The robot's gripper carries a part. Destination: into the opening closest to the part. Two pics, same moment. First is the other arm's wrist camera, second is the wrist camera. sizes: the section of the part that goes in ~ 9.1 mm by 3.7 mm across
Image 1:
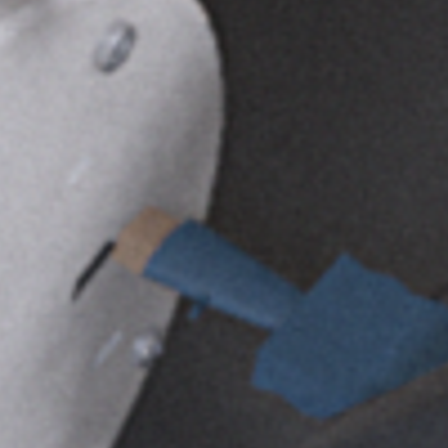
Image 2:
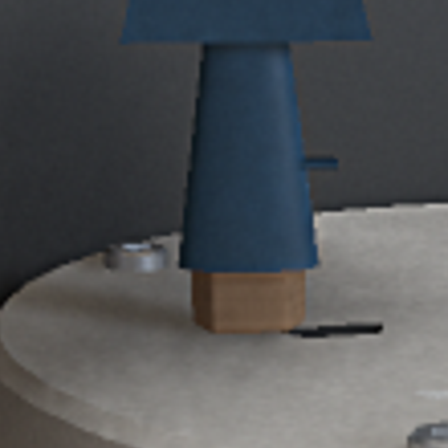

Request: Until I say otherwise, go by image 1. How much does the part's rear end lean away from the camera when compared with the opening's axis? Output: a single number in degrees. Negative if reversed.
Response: -2

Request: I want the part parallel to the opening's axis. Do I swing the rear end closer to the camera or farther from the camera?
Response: farther

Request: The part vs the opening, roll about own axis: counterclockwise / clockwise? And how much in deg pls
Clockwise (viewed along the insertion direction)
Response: clockwise, 19 deg

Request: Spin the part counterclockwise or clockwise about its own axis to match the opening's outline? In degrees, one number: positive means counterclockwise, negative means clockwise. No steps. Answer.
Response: 19

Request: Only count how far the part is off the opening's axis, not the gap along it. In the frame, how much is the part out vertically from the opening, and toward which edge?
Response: 6 mm, toward the top edge

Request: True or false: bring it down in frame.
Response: True

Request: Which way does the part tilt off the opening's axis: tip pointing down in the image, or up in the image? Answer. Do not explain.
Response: down

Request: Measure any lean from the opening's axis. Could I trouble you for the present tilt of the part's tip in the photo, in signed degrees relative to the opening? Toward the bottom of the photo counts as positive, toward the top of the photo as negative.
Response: +2°

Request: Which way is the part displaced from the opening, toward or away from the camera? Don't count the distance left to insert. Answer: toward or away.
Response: away

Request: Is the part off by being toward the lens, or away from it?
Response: Away from the lens, 3 mm.
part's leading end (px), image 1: (133, 227)
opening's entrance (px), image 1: (93, 267)
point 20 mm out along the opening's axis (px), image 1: (234, 352)
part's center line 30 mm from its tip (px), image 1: (348, 344)
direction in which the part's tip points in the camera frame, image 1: [-0.85, -0.42, 0.30]
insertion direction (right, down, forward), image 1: [-0.84, -0.46, 0.28]
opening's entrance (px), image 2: (335, 330)
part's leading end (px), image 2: (249, 327)
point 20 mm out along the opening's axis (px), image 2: (336, 82)
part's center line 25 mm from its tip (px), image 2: (245, 15)
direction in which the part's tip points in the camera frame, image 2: [0.01, 0.99, 0.11]
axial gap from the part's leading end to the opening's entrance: 1 mm
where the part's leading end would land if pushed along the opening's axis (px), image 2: (249, 335)
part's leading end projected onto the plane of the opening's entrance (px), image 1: (128, 225)
